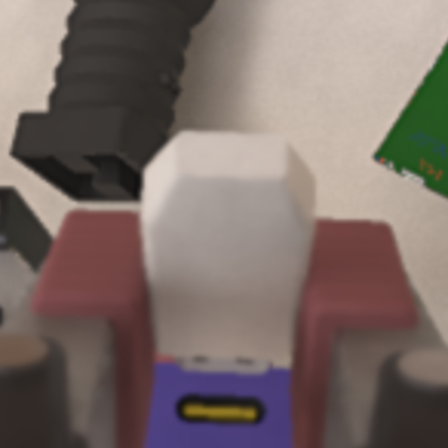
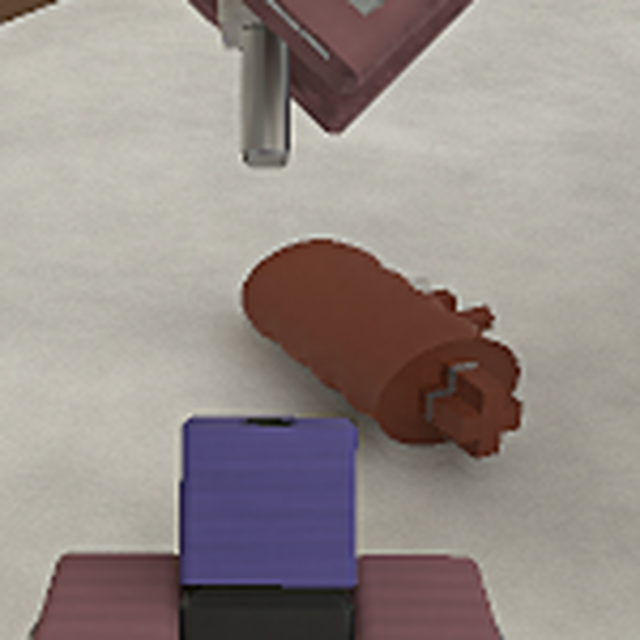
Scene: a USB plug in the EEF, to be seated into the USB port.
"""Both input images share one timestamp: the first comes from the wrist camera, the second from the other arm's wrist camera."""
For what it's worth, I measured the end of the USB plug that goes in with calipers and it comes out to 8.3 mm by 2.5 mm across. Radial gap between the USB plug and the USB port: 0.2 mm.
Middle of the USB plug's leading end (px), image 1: [222, 359]
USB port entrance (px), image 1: [220, 409]
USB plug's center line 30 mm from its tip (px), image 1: [228, 208]
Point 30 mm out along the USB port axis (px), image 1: [225, 292]
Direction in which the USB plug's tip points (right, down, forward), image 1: [0.06, 0.38, 0.92]
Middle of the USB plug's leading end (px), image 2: [265, 161]
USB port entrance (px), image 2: [268, 422]
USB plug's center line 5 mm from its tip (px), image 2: [265, 71]
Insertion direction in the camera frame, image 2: [0.00, 0.98, 0.18]
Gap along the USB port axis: 14.2 mm
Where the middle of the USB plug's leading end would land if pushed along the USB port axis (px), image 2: [265, 422]
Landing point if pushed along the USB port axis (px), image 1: [220, 407]
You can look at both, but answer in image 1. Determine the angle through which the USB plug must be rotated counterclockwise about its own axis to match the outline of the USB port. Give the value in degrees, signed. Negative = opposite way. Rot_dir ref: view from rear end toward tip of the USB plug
0
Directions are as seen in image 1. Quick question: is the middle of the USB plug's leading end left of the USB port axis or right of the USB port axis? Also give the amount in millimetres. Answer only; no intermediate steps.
0.0 mm
